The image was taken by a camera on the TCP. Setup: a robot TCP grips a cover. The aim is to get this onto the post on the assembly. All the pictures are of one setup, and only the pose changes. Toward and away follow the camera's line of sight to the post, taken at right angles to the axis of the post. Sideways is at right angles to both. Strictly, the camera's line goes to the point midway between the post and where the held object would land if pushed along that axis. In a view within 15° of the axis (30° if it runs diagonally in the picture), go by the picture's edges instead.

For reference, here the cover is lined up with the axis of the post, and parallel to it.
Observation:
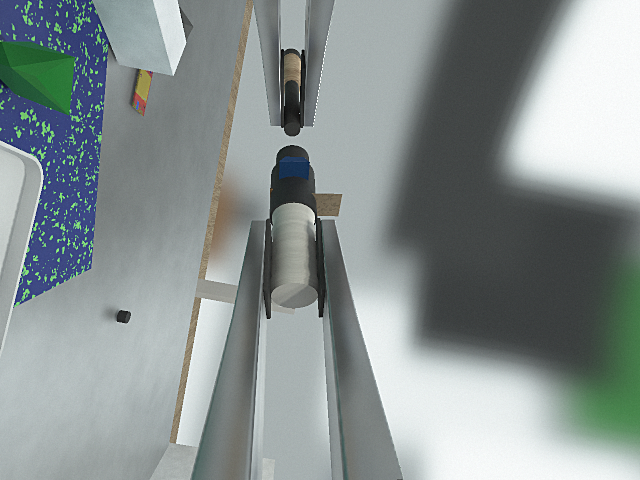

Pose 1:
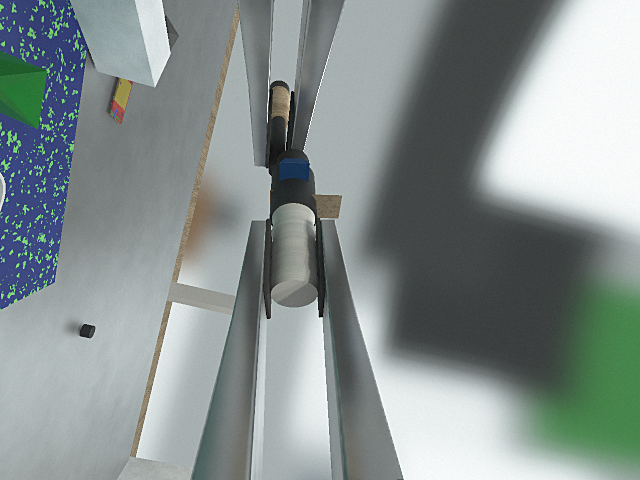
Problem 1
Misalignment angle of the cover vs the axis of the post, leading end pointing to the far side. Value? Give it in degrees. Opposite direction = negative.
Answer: +2
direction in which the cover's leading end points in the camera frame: [-0.03, -0.74, 0.67]
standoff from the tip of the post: 0.4 mm

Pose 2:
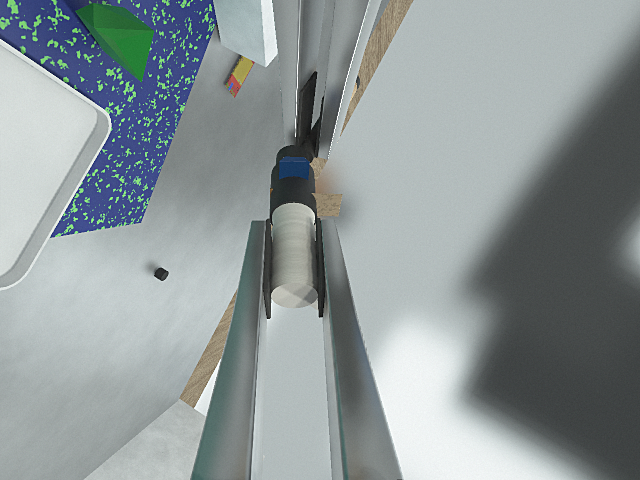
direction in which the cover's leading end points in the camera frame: [-0.03, -0.77, 0.64]
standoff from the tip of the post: 2.6 mm

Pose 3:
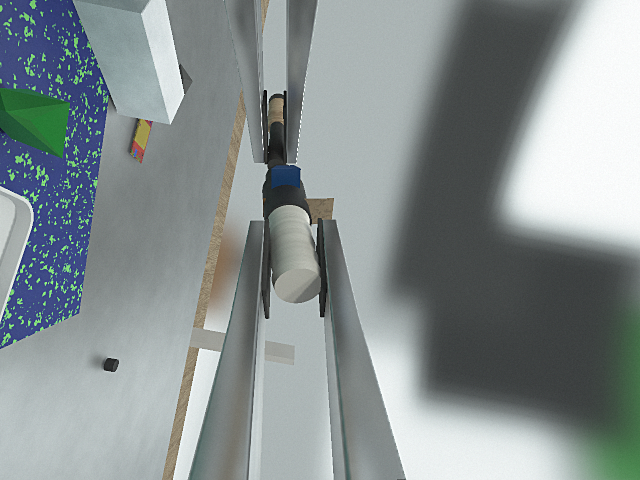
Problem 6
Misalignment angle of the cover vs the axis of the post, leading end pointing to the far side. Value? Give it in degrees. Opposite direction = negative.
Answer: +5
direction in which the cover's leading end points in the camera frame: [-0.13, -0.62, 0.78]
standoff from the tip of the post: 11.8 mm

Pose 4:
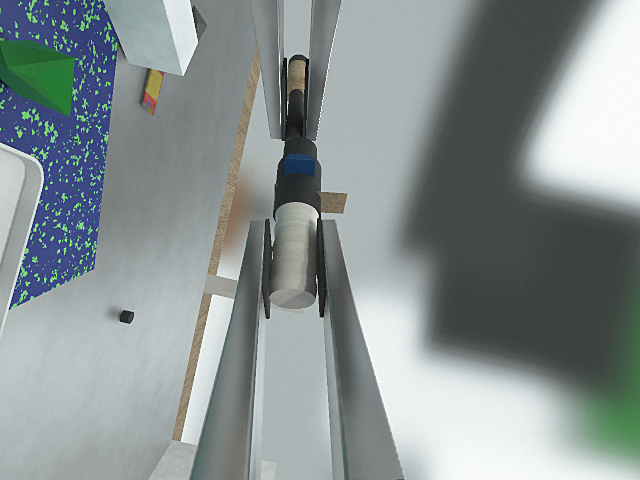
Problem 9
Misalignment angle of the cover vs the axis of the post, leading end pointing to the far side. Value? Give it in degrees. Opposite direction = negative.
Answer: -5
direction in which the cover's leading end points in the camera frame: [0.03, -0.83, 0.56]
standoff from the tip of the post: 5.9 mm
